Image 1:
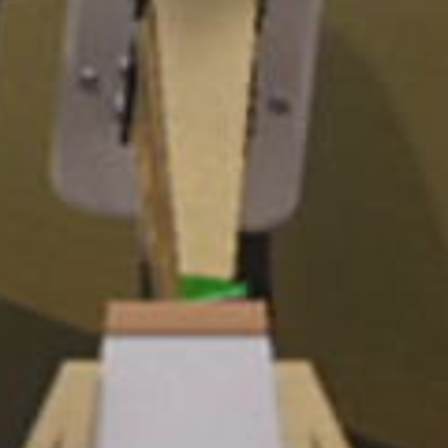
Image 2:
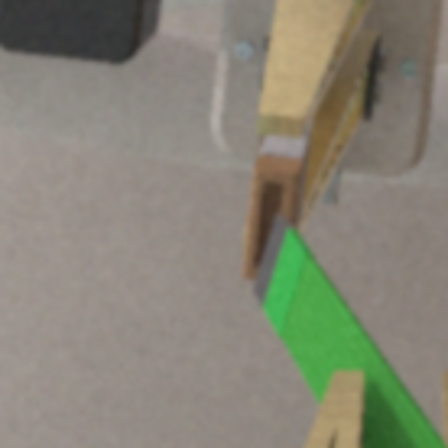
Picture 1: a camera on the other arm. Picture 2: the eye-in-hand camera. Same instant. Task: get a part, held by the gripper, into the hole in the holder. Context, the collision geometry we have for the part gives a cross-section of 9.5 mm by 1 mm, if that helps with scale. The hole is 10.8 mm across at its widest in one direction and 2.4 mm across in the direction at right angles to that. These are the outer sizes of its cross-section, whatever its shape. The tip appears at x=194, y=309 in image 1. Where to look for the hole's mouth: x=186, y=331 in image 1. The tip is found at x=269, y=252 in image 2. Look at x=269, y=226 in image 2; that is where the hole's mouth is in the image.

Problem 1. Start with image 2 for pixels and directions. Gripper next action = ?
Tilt the part's back end 25° left, pivoting on its tip. Roll it 12° counterclockwise, as seen from its back end. Shift the part 0.8 mm left and 0.7 mm to the near side. Then push it straight in.
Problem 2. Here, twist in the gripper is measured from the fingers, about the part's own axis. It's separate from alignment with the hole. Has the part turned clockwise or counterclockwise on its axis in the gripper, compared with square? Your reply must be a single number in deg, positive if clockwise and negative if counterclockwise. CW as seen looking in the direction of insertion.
19
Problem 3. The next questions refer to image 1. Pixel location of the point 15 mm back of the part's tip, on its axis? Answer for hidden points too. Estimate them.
x=199, y=304
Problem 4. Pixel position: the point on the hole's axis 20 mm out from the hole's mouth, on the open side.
x=186, y=231
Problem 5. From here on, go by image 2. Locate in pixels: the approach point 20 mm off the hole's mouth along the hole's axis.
x=245, y=306
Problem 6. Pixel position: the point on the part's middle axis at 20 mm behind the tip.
x=329, y=347
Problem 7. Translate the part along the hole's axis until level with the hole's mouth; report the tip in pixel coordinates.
x=274, y=233
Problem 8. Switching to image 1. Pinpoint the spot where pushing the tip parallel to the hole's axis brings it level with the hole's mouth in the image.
x=195, y=339
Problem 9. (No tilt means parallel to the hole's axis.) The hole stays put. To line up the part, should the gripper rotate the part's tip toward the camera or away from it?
Rotate the tip 25° away from the camera.
